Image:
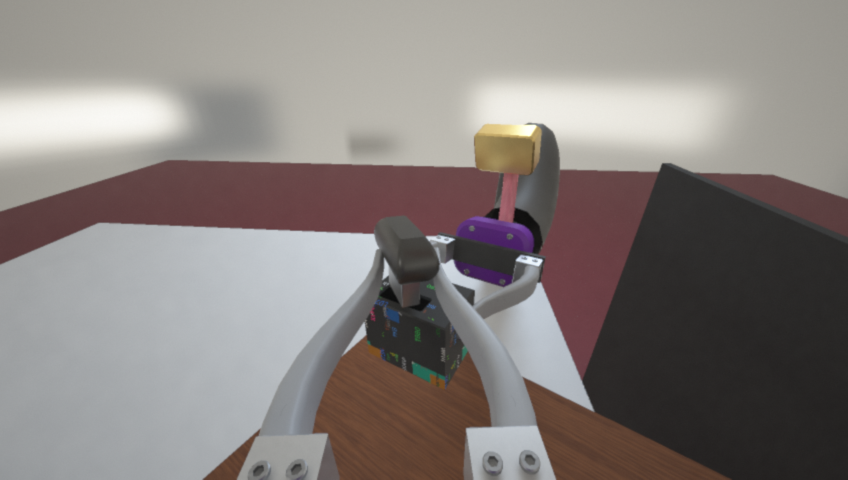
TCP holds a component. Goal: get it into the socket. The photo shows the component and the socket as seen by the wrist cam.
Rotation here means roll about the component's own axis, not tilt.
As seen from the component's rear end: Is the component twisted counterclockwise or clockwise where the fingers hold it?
Counterclockwise
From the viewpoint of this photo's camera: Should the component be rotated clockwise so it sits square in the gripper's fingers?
Yes
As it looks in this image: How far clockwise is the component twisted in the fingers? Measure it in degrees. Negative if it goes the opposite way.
-19
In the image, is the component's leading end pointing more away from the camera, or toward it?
Away
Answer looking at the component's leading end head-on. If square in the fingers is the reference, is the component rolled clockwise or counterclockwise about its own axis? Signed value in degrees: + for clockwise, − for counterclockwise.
+19
